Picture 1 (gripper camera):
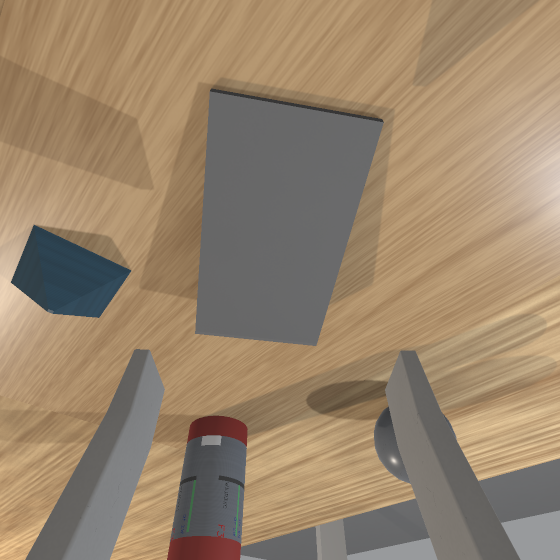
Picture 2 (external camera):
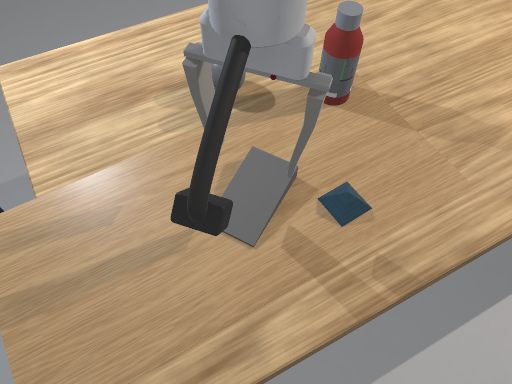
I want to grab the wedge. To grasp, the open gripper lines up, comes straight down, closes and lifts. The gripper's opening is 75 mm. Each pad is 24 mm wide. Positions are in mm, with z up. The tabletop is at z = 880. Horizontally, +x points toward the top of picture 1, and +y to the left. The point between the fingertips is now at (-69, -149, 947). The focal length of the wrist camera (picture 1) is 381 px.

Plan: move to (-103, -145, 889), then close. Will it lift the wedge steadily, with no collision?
Yes
